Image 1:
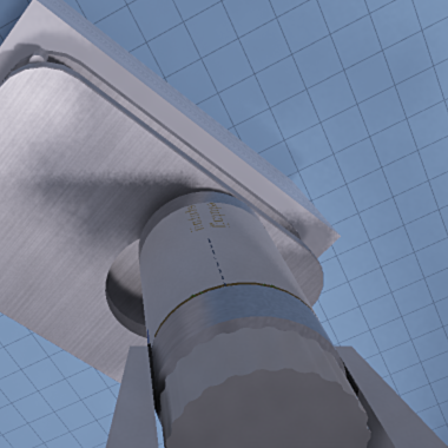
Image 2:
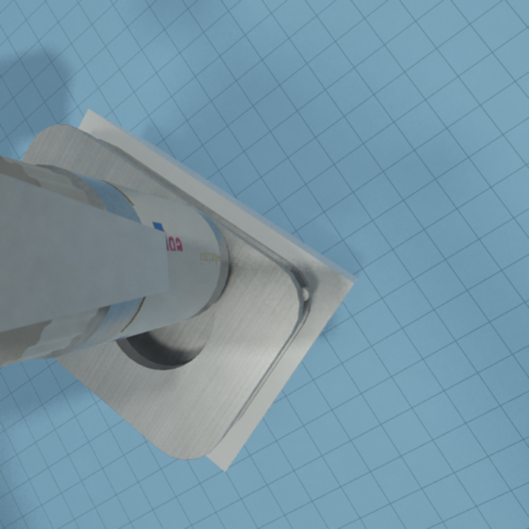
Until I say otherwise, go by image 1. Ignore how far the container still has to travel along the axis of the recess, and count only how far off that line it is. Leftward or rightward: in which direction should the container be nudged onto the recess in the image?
Leftward
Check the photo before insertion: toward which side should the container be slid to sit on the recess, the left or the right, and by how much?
The left, 14.5 mm
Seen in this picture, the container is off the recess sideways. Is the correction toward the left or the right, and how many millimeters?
Toward the left, 14.5 mm
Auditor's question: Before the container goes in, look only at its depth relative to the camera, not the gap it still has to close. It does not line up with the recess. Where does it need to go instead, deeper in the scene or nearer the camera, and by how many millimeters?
Deeper in the scene, 14.2 mm
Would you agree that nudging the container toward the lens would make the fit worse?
Yes
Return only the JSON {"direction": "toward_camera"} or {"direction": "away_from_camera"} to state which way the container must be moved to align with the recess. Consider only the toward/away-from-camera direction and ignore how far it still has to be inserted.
{"direction": "away_from_camera"}
